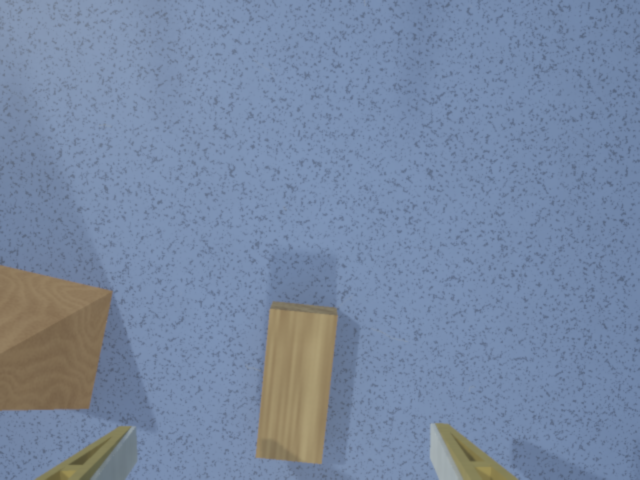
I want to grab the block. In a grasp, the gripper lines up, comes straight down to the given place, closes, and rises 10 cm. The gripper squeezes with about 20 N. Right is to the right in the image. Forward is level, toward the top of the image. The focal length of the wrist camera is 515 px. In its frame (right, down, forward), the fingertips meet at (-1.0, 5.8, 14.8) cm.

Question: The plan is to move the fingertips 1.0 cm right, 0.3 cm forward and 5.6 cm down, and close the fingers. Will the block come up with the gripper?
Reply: Yes.

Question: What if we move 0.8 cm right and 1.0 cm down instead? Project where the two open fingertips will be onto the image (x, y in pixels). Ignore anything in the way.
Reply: (174, 427) and (448, 424)

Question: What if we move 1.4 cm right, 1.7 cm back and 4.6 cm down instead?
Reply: (218, 427) and (440, 425)

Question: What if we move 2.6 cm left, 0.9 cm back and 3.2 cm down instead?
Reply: (96, 424) and (336, 422)

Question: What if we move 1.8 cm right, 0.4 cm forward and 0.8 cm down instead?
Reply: (204, 418) and (482, 415)

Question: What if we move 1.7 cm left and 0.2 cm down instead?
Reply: (81, 440) and (371, 438)

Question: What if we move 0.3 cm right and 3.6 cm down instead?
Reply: (179, 394) and (415, 392)
